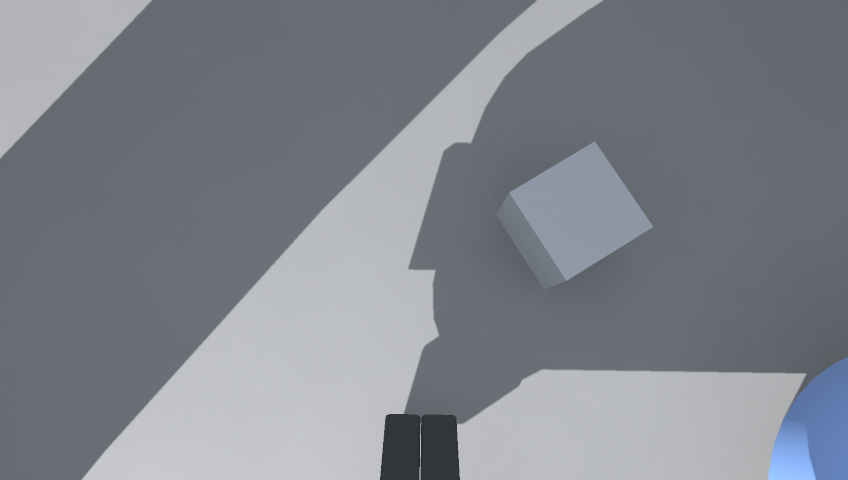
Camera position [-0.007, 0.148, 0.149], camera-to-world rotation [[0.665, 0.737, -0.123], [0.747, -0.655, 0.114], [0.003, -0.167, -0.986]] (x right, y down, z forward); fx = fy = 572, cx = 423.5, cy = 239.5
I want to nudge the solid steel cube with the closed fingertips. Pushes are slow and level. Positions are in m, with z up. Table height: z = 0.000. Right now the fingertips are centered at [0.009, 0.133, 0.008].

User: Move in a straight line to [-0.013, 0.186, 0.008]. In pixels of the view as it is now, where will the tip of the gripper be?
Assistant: [518, 216]

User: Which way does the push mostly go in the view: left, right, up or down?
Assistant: up

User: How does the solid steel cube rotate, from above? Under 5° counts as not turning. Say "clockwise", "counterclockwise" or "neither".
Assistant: clockwise

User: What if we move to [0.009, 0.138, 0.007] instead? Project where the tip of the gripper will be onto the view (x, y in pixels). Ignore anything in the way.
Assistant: [437, 415]
